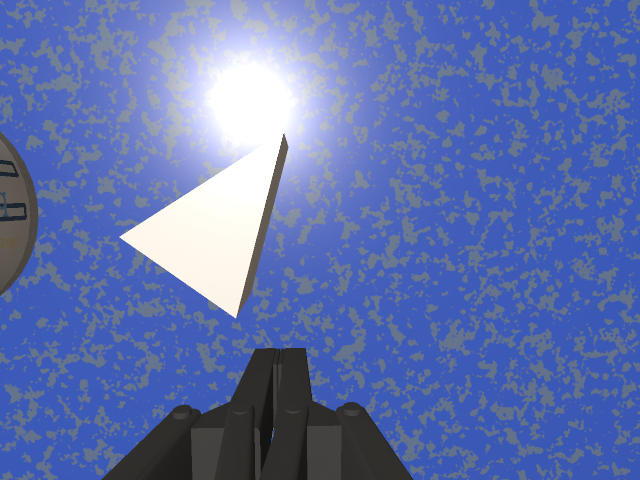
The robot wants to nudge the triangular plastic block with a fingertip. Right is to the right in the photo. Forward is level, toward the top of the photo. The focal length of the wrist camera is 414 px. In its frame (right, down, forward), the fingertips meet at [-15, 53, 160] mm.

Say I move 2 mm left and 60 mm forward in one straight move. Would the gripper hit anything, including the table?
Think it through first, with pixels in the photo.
Path of the gripper's tip: [280, 377] to [273, 221]
Height above the table: 9 mm to 9 mm
After 19 mm, a finger hits the triangular plastic block at [235, 317].
Answer: Yes.
